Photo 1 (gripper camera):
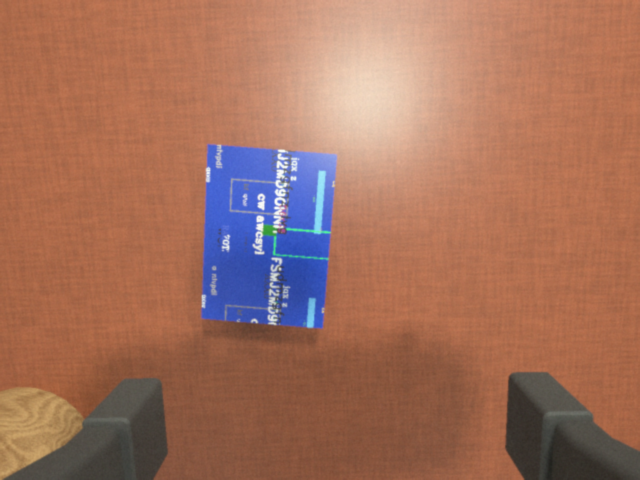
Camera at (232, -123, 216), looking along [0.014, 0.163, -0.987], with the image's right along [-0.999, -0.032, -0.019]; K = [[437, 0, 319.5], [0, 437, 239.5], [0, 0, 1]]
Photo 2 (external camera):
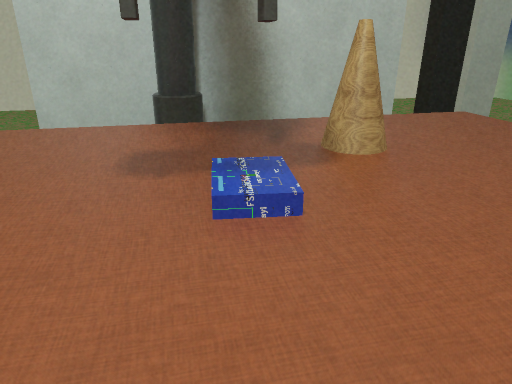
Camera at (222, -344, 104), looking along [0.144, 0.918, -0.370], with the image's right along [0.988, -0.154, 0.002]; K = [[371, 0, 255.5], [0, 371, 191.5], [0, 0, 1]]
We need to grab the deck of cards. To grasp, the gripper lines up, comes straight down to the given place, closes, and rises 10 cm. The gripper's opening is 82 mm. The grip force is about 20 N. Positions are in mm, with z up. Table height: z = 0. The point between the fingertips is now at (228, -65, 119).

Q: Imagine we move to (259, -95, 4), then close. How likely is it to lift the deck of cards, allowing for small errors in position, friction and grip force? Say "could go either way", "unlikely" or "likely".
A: likely

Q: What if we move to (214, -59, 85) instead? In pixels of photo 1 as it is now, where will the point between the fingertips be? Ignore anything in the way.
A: (377, 374)

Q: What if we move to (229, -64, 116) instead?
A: (328, 411)
